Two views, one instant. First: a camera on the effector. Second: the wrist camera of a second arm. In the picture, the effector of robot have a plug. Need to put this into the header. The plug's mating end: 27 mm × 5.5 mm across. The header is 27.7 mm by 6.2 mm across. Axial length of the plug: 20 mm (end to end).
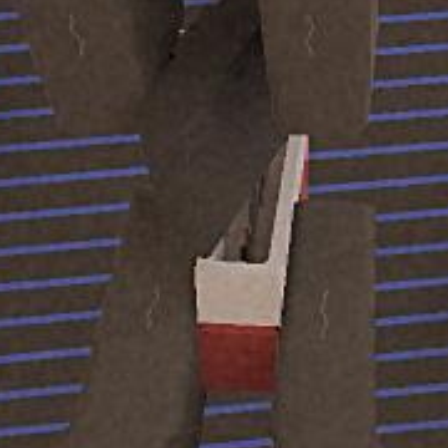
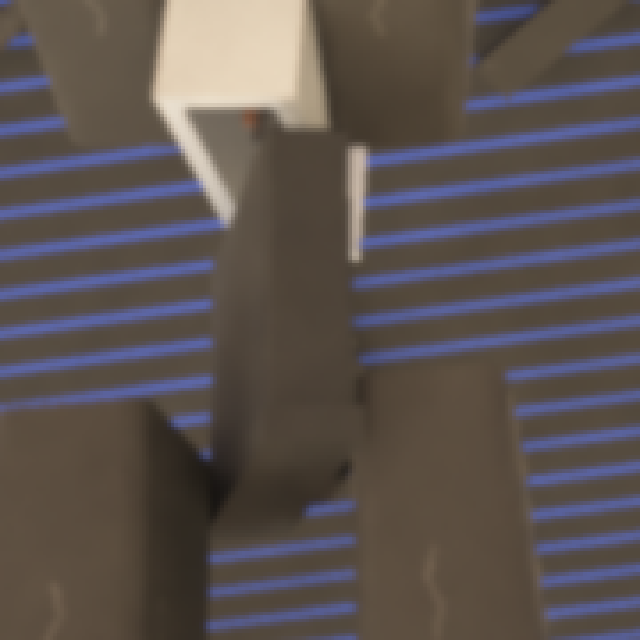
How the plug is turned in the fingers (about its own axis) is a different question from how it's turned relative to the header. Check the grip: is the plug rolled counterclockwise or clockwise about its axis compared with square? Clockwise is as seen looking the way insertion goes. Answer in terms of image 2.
clockwise
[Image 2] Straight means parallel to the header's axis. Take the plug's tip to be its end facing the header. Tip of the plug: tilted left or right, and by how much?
Left by 5.6°
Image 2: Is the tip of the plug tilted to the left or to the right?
The tip is tilted to the left.
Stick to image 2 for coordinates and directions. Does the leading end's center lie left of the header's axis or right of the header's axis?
right
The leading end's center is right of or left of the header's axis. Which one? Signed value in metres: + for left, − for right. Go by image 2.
-0.001
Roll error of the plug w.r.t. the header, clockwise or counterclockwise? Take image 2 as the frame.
clockwise
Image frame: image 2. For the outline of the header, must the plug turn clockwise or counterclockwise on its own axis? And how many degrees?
counterclockwise, 18.9°
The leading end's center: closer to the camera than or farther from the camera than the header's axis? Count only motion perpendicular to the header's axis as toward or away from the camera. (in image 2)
closer
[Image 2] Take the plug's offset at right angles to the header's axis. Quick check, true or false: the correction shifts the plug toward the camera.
False
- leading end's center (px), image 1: (243, 168)
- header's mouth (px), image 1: (256, 168)
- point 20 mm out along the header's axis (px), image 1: (254, 42)
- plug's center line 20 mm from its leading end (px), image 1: (223, 37)
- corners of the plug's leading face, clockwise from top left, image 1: (274, 87), (314, 97), (208, 262), (162, 249)
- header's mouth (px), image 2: (266, 186)
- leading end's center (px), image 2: (275, 201)
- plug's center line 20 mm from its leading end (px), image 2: (276, 488)
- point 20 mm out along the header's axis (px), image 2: (236, 465)
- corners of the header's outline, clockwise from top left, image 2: (180, 106), (275, 106), (337, 252), (258, 252)
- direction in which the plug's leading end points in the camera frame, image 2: [-0.10, -0.88, 0.47]
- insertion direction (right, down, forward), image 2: [0.00, -0.87, 0.49]
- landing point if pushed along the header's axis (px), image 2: (278, 175)
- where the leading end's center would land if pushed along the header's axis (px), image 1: (244, 179)
